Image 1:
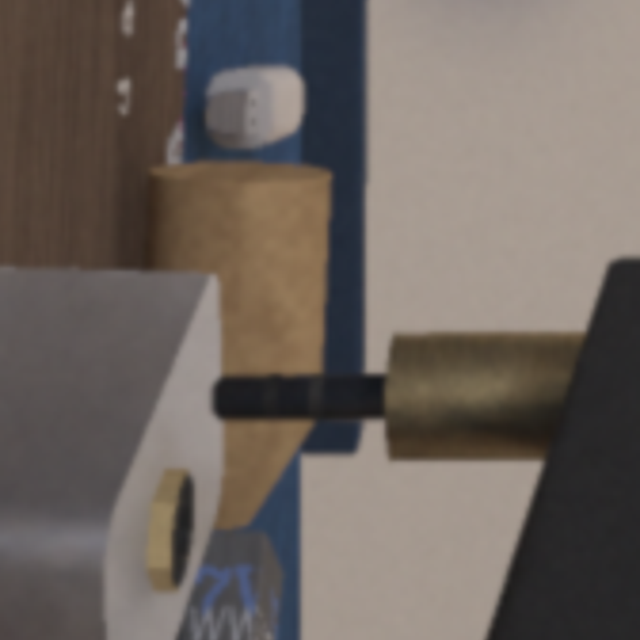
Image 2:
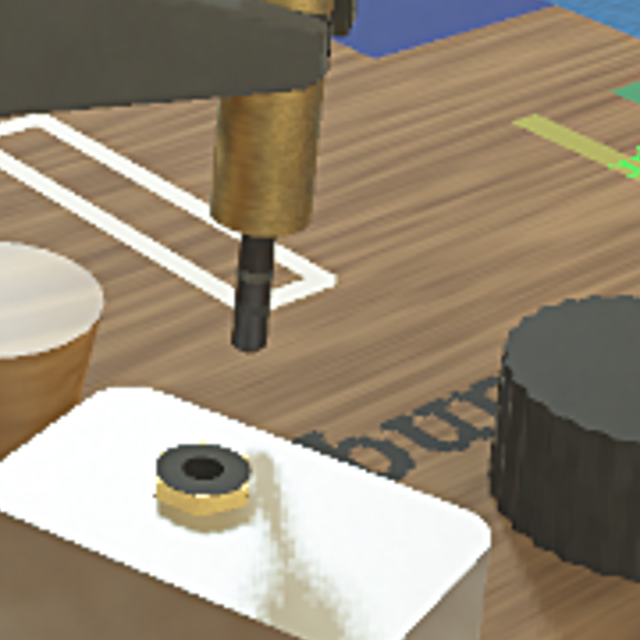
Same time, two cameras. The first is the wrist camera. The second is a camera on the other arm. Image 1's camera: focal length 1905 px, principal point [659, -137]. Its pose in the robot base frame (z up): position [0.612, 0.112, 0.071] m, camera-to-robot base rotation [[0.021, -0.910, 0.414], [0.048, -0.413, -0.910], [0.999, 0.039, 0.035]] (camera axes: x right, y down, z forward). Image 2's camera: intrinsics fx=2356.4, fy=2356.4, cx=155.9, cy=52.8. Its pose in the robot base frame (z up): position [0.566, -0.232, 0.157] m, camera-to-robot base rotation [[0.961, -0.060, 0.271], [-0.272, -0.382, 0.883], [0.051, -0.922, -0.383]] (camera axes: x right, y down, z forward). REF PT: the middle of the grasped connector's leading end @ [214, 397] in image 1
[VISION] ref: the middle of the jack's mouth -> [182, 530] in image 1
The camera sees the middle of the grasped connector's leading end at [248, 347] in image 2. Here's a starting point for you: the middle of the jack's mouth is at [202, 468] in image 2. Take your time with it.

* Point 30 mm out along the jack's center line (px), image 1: [544, 539]
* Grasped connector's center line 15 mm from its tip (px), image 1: [406, 396]
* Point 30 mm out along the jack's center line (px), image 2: [222, 173]
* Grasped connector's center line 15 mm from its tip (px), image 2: [261, 206]
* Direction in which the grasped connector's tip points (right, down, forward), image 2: [-0.07, 0.94, 0.34]
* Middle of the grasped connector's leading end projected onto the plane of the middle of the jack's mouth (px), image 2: [245, 382]
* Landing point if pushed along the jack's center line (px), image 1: [164, 396]
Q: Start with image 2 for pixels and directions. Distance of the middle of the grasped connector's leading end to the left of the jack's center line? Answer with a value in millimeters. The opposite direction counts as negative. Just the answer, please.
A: -3
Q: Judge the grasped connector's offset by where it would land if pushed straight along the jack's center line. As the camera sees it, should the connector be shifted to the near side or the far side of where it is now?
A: the near side
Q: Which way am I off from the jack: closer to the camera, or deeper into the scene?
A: Deeper into the scene.
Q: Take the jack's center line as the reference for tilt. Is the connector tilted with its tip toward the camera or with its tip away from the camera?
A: It's tilted 3° with its tip toward the camera.
